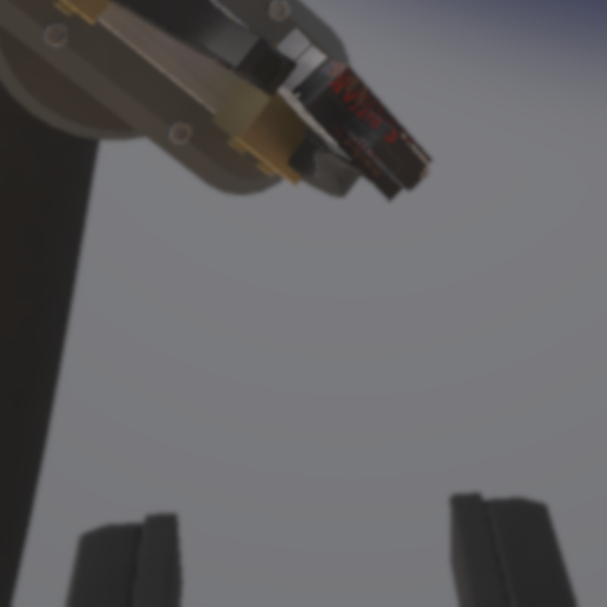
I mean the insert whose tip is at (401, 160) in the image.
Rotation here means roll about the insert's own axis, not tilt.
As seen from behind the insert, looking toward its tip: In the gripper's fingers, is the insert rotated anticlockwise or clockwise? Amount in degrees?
7 deg anticlockwise

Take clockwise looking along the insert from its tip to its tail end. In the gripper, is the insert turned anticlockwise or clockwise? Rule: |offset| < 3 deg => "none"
clockwise
